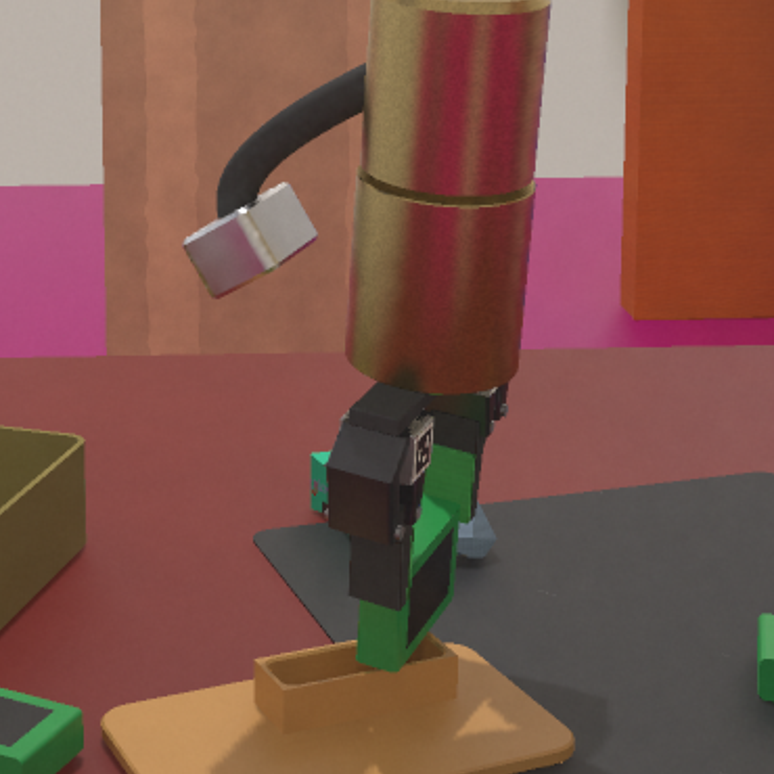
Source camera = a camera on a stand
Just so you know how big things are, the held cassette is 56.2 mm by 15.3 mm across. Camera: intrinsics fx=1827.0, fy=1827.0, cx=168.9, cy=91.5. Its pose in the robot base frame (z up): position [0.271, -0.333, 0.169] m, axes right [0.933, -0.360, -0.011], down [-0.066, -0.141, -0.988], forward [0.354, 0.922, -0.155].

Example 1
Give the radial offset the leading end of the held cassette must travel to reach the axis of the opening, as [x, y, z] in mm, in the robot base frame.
[-23.1, -7.8, 0.0]
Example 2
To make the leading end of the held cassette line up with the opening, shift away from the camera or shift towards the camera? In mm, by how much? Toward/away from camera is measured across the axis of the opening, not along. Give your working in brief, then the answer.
Leading end at x=406, y=627, opening at x=356, y=657
Gap along the axis ≈ 3.1 mm
Pushed straight in, it lands at x=405, y=635
Its miss has a component of 23.5 px away from the camera
Scale that way ≈ 1.33 px/mm
Offset = 23.5 / 1.33 = 17.7 mm
Answer: towards, 17.7 mm
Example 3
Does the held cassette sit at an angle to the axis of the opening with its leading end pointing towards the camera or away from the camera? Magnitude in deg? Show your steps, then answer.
Leading end at x=406, y=627
10 mm back along its center line: x=407, y=601
If it were straight, that would be at x=406, y=600
The difference has a component of 1.4 px towards the camera
At about 1.25 px/mm, that's 1.4 / 1.25 = 1.1 mm
Its back end leans asin(1.1 / 10) = 6° that way, so its leading end points away from the camera
Answer: away, 6°
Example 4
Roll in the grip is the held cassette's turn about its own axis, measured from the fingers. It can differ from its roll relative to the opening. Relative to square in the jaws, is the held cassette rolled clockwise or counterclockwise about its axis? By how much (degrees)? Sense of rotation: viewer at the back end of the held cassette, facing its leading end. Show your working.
Across its leading end, its midline runs from x=385, y=621 to x=426, y=633
Square in the fingers, that would run from x=385, y=621 to x=426, y=633
So it's rolled about 0°
Answer: 0°
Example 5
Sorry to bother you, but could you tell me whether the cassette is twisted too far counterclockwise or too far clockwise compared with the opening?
Counterclockwise
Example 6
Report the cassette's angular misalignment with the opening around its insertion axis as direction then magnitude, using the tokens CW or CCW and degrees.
CCW 41
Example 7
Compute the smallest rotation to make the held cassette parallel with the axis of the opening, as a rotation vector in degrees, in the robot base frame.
[-7, 0, 0]
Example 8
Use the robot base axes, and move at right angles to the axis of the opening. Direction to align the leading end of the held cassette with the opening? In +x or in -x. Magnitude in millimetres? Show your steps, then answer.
Move right ≈ -16.8 mm, along [0.88, -0.47, 0.00]
Move away from the camera ≈ -17.7 mm, along [0.47, 0.88, 0.00]
x: -16.8 × 0.88 + -17.7 × 0.47 = -23.1 mm
Answer: -x, 23.1 mm
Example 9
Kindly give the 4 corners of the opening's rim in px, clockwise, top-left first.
x=263, y=661, x=420, y=630, x=447, y=653, x=287, y=685
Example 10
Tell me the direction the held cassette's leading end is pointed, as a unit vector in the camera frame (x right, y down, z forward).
[-0.03, 0.96, 0.27]
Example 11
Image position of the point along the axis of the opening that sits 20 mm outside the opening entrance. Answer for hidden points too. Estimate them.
x=356, y=601
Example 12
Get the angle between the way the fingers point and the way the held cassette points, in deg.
1°
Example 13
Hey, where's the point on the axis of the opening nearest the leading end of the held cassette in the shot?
x=356, y=648
